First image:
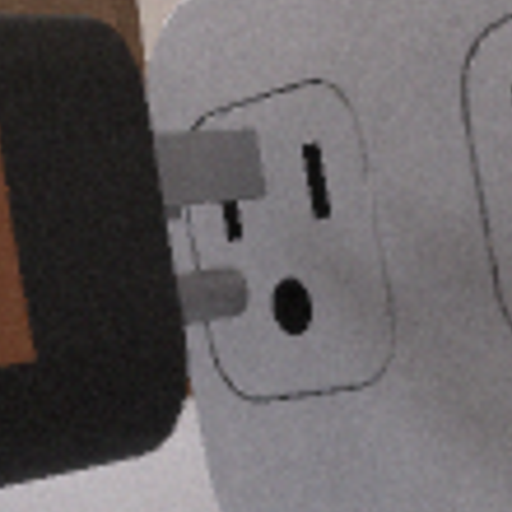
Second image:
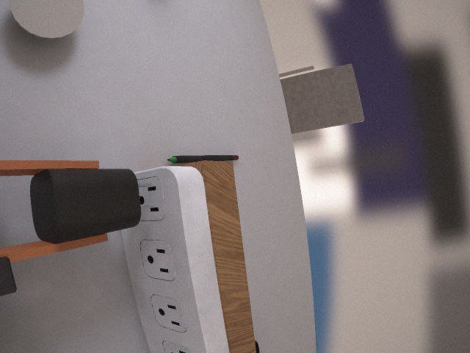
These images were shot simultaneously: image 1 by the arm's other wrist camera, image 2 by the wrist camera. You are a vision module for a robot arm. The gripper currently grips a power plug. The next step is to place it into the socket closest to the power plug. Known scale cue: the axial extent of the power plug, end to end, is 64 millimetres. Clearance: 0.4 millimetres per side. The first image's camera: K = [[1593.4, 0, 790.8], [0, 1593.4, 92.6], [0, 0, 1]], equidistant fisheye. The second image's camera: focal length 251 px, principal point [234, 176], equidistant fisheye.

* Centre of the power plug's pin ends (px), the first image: [224, 229]
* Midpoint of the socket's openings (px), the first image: [280, 245]
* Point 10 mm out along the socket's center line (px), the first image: [202, 255]
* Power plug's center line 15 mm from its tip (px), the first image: [99, 242]
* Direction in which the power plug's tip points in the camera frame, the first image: [0.47, -0.01, 0.88]
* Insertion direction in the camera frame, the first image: [0.47, -0.01, 0.88]
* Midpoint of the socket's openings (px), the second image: [147, 199]
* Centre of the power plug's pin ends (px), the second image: [143, 196]
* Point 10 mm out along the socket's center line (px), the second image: [135, 201]
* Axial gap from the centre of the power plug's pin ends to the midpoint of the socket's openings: 5 mm
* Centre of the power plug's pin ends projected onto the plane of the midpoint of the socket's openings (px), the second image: [149, 195]
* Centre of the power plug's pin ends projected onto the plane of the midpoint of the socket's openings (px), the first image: [260, 225]

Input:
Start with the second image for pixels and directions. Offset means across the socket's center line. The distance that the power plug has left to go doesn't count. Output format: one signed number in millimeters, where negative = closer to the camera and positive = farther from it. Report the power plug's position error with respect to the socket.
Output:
-2

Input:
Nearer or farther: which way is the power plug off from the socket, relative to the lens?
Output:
Nearer

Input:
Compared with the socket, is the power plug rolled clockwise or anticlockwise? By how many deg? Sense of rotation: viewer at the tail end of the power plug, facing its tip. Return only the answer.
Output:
0°
